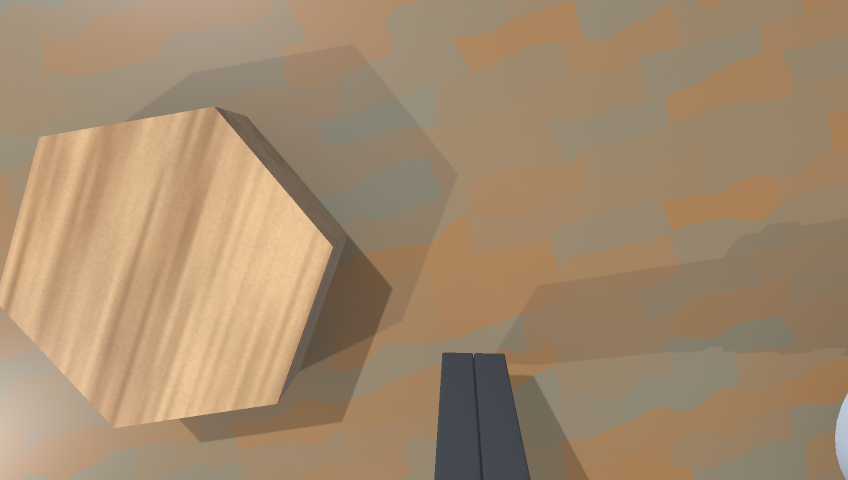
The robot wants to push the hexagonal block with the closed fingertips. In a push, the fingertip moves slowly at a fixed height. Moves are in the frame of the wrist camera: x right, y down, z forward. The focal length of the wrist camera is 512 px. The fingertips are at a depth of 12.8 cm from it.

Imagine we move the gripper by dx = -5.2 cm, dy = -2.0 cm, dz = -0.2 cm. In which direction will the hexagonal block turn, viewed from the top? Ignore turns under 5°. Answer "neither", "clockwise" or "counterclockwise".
neither

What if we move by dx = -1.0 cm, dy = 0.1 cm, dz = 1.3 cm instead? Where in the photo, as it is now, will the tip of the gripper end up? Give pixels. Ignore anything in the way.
(430, 368)

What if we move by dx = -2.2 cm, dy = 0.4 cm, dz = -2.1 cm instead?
(377, 420)

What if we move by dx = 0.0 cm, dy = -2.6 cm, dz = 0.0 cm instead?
(471, 270)

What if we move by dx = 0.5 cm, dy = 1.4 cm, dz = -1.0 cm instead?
(495, 449)
